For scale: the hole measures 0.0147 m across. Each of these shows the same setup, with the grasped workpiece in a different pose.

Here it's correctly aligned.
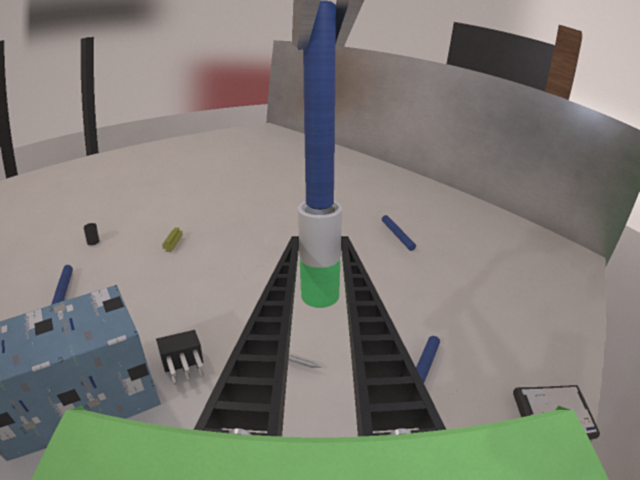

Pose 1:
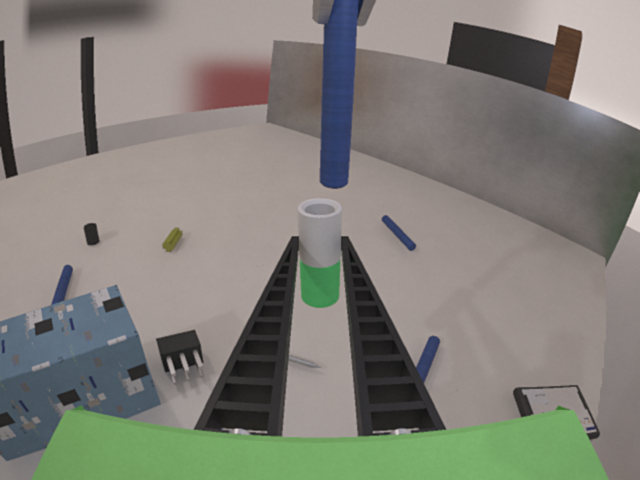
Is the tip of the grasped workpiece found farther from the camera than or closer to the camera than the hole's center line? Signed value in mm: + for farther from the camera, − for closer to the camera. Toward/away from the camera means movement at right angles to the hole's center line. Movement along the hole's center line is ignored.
0.6
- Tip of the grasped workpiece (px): (333, 183)

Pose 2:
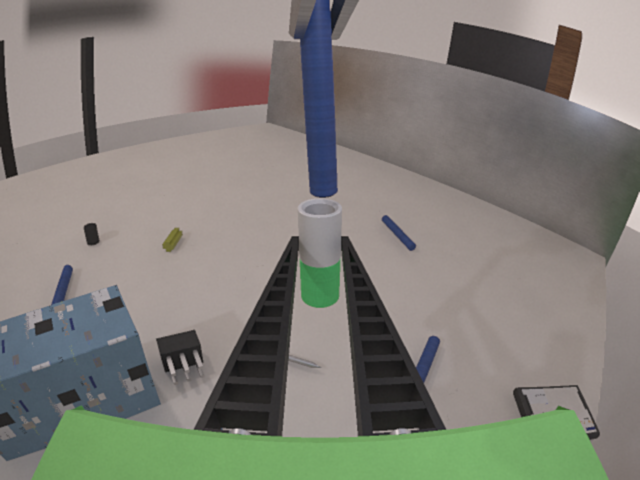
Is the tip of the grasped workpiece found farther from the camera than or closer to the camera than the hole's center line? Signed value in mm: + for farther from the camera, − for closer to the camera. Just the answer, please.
2.8
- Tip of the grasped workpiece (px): (323, 193)

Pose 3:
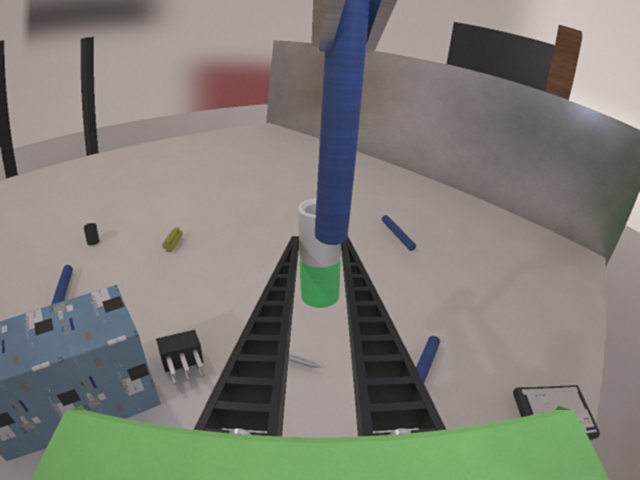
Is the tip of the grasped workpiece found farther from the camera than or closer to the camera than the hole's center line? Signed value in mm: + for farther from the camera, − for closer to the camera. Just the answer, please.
-30.3
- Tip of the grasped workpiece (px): (330, 237)

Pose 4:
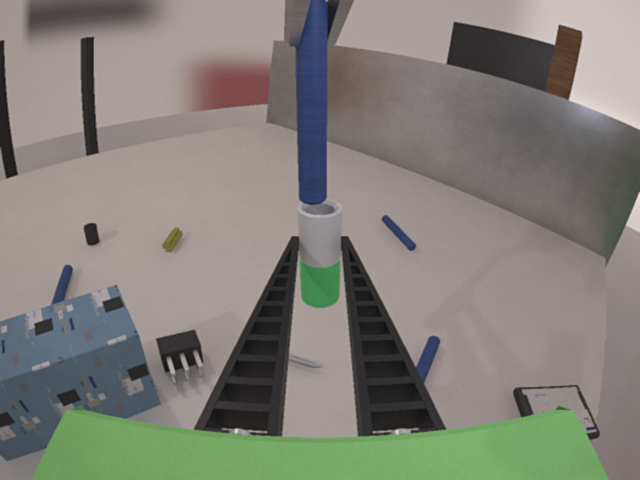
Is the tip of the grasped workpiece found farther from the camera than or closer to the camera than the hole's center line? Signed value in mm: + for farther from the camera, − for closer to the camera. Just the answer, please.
2.2
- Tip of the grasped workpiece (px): (312, 200)

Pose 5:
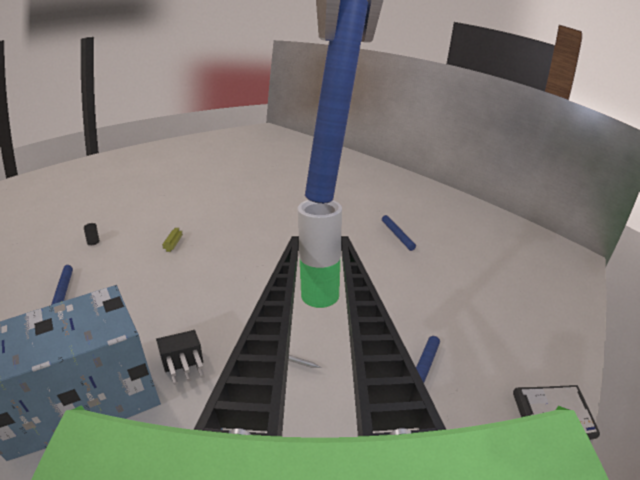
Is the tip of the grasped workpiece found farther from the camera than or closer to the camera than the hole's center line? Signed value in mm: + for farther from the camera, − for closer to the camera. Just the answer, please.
-3.6
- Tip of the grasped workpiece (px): (318, 199)
